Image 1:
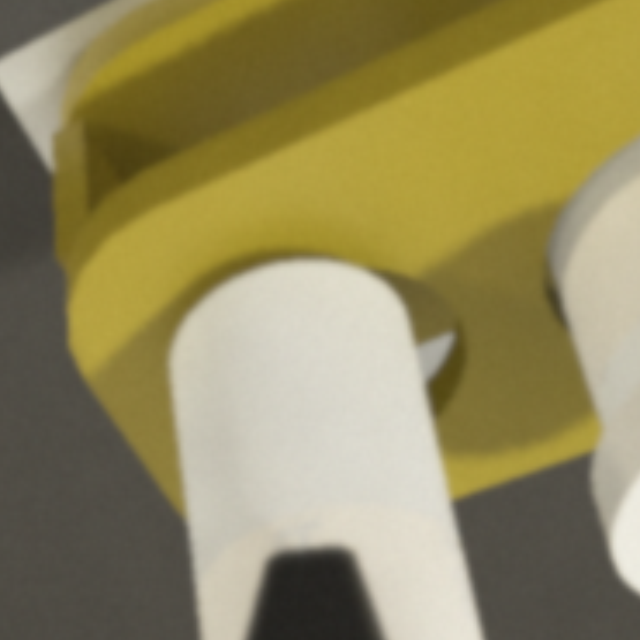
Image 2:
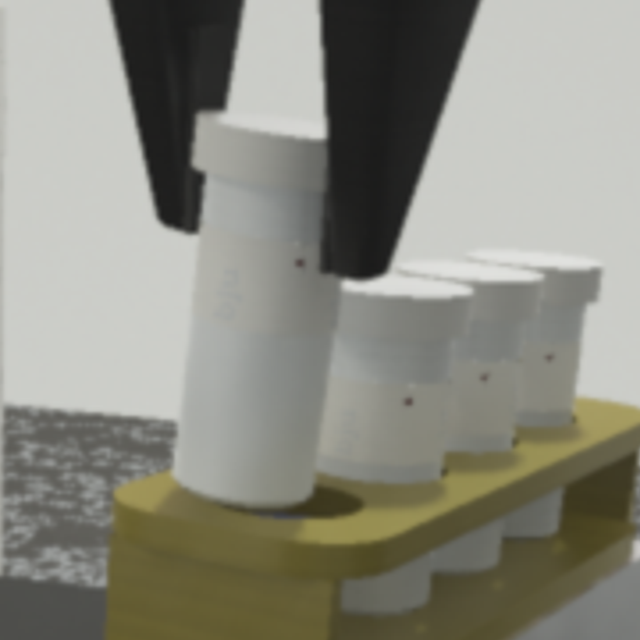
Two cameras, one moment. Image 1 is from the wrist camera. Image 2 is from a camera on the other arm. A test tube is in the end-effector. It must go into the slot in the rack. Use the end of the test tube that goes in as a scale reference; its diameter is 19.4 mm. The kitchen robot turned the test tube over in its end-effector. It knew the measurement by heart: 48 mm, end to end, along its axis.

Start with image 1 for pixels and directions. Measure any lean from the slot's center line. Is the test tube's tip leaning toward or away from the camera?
It's leaning toward the camera.
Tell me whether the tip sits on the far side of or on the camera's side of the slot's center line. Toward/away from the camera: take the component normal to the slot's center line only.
camera's side
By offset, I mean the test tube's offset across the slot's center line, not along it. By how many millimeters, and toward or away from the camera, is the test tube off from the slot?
5 mm toward the camera.
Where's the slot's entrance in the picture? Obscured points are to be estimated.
[338, 376]
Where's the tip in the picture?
[287, 347]
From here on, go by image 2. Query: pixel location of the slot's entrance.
[287, 499]
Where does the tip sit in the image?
[241, 488]
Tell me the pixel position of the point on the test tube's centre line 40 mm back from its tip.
[280, 188]
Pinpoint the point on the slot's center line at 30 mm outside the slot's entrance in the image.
[302, 276]
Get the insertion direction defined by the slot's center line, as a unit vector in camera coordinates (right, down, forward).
[-0.06, 0.93, 0.37]
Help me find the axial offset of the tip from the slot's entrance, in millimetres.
1 mm
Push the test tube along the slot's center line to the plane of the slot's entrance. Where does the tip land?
[241, 495]
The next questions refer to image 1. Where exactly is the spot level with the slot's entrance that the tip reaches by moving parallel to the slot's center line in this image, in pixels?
[286, 338]
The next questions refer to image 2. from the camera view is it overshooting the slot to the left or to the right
to the left
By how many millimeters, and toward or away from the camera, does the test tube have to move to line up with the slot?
1 mm toward the camera.
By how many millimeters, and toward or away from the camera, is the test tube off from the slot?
1 mm away from the camera.
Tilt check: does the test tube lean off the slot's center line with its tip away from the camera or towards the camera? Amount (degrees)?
away, 3°
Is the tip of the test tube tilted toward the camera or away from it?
away
